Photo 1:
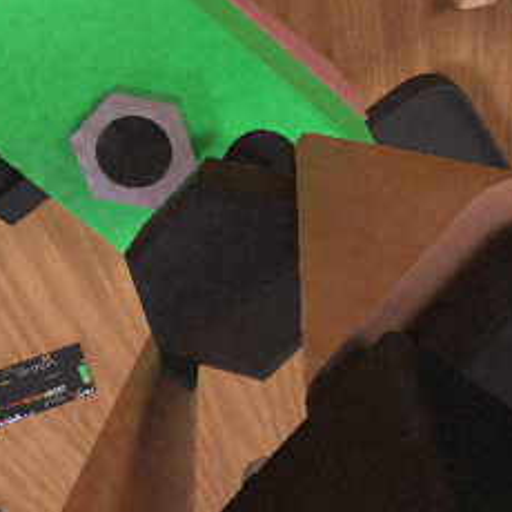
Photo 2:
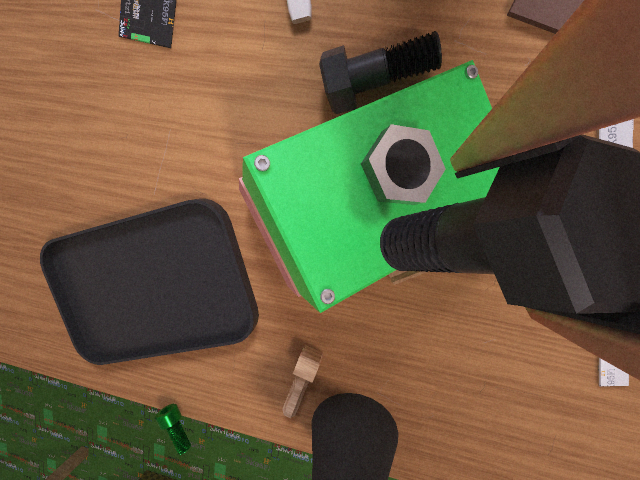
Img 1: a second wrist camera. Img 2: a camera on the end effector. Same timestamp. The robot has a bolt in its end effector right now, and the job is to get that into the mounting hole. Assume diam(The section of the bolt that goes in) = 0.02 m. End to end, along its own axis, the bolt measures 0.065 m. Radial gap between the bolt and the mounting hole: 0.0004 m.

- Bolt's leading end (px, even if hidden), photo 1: (263, 166)
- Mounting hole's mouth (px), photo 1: (133, 152)
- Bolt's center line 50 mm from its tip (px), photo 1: (239, 249)
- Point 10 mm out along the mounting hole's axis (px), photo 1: (127, 166)
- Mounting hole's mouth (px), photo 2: (408, 164)
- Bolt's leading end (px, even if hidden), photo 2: (402, 243)
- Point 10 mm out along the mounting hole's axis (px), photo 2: (421, 158)
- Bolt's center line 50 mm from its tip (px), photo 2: (538, 230)
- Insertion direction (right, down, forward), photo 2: [-0.24, 0.00, 0.97]
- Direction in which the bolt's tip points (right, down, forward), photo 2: [-0.35, 0.07, 0.93]
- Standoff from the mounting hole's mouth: 15.0 mm
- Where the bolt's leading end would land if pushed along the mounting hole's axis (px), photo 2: (384, 243)
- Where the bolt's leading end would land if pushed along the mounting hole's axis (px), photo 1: (262, 145)
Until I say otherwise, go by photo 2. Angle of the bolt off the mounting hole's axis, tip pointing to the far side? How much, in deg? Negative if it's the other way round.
-7
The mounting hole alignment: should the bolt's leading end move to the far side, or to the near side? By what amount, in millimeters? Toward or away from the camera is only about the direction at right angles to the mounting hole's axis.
Far side, 18.2 mm
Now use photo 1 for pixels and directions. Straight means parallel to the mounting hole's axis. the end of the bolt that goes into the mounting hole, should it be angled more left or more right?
left
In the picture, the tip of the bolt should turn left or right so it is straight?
left
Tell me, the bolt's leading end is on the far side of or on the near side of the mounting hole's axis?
Near side
